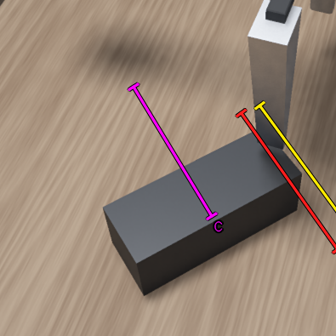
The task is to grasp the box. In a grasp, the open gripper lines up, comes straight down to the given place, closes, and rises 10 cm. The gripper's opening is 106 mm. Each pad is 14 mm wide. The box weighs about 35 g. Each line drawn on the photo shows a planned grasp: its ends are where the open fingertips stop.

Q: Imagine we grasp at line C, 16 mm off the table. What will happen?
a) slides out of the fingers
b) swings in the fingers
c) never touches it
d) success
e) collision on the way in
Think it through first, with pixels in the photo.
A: Open fingertips: (133, 86) and (211, 216)
Way in: a finger hits the box at (220, 190).
Answer: e
